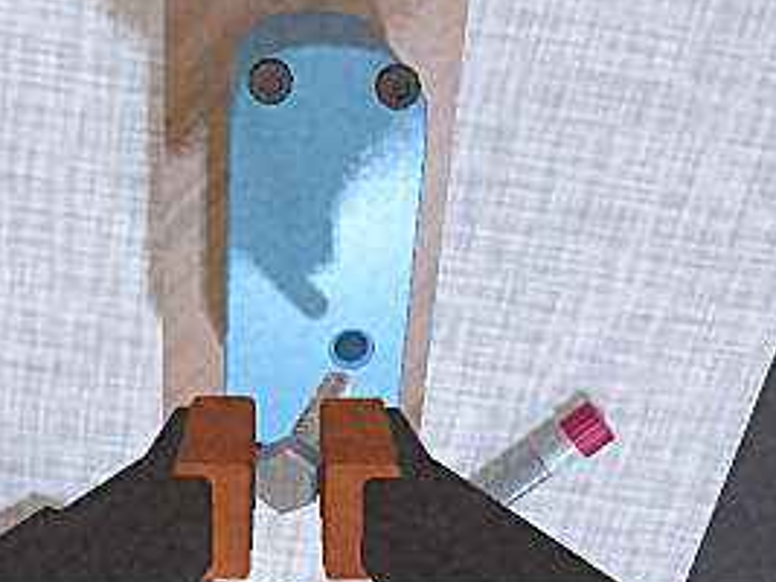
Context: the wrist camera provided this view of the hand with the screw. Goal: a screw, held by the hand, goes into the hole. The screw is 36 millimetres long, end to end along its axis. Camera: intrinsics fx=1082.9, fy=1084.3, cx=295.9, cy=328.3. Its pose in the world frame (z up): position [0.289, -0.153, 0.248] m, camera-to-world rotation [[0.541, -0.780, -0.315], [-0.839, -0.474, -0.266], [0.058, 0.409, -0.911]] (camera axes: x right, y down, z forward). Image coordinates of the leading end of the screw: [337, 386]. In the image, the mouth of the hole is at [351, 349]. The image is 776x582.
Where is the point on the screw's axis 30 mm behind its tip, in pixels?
[294, 463]
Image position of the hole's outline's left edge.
[334, 353]
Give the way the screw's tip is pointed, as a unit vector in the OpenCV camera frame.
[0.22, -0.27, 0.94]
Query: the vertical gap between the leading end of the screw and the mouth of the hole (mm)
18.2 mm
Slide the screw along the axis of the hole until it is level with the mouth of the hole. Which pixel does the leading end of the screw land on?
[327, 336]
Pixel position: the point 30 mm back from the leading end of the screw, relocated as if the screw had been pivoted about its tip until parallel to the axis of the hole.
[359, 495]
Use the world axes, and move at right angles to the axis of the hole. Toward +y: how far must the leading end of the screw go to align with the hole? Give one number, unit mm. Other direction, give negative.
-4.8
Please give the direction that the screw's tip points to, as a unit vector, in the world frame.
[0.03, -0.30, -0.95]
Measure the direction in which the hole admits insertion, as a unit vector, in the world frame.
[0.00, 0.00, -1.00]
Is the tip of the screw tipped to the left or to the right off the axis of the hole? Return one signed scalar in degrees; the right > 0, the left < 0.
14
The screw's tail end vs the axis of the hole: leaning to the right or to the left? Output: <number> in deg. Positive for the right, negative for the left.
-14
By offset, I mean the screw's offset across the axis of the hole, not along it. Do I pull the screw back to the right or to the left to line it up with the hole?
right
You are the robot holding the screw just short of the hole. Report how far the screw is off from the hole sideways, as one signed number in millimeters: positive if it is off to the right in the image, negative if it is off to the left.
-3.5 mm
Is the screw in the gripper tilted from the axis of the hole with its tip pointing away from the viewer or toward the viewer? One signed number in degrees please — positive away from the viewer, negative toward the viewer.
11
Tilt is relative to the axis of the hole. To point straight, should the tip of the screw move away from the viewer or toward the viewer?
toward
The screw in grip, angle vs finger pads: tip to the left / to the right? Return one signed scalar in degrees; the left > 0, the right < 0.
-13
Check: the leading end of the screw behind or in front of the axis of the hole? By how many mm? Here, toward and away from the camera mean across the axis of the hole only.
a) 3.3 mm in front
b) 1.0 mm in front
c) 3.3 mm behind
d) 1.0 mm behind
a
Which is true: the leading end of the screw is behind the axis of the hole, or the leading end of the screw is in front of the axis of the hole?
in front
